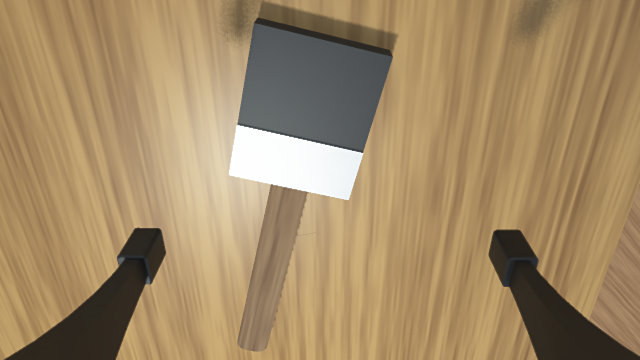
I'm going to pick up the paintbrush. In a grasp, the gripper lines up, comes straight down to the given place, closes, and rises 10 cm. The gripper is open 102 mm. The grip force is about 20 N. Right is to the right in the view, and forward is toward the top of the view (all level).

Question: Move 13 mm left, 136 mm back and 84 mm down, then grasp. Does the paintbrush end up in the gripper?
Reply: Yes

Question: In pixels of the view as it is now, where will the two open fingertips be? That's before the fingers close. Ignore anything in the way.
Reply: (221, 338) and (388, 339)

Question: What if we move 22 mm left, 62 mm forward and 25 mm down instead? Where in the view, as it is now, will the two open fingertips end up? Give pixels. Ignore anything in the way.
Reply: (80, 19) and (425, 19)

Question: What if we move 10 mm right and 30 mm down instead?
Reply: (216, 192) and (493, 193)

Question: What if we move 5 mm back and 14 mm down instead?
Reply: (178, 228) and (475, 229)

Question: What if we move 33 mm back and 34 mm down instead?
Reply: (202, 256) and (450, 258)
